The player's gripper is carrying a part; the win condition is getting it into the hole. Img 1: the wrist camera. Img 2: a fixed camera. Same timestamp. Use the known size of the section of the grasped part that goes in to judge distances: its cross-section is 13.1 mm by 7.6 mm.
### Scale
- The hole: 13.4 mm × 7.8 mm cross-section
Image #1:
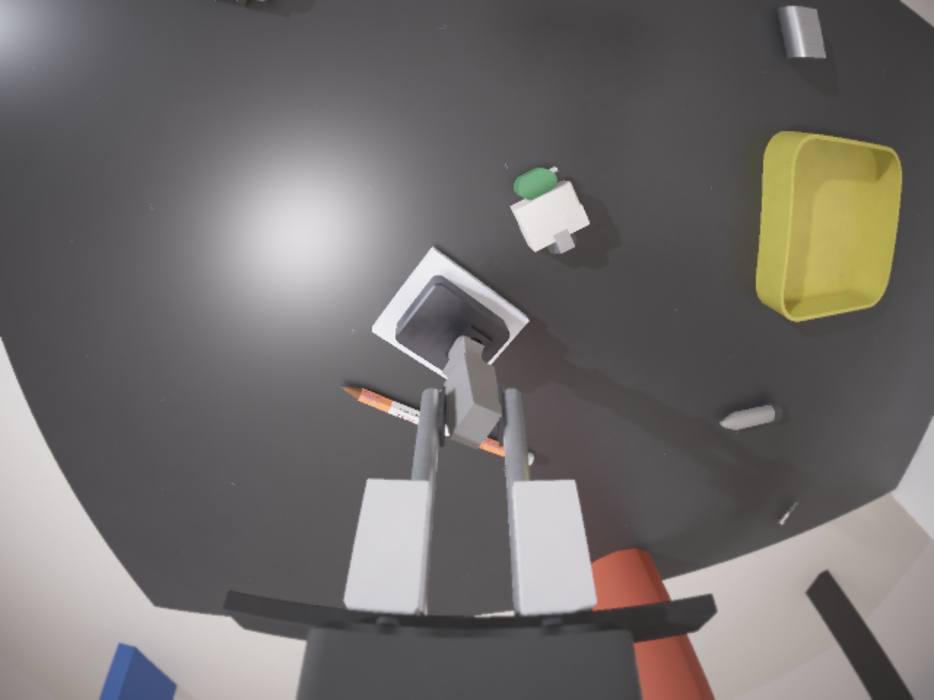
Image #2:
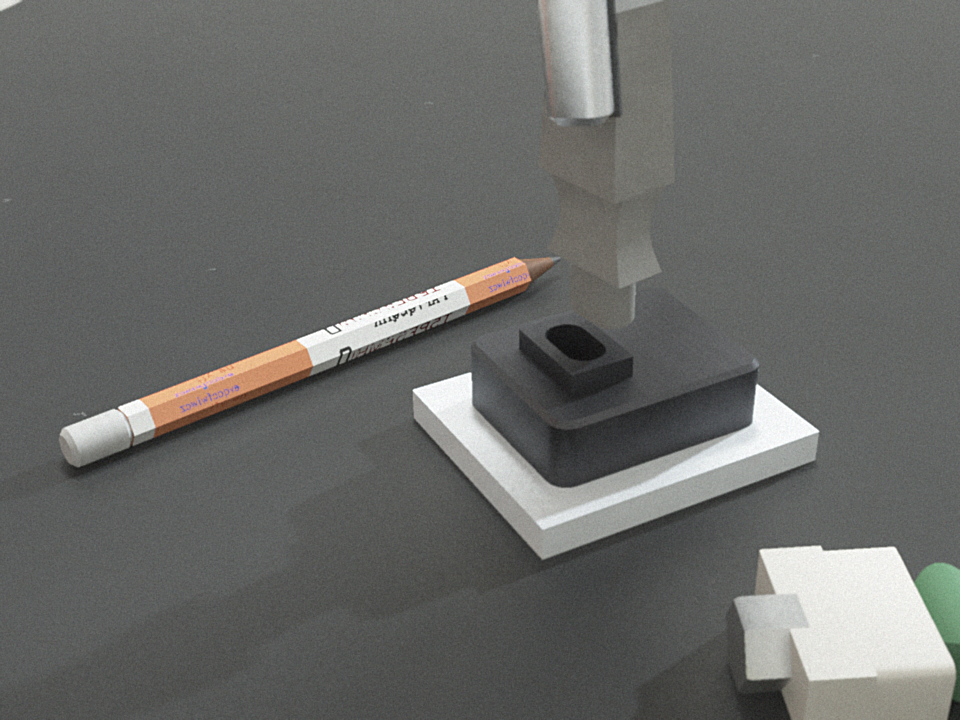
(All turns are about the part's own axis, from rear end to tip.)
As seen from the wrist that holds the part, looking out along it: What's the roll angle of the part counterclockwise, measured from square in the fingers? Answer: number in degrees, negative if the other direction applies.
-29.9

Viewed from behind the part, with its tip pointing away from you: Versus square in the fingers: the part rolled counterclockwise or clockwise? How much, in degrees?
Clockwise, 29.9°
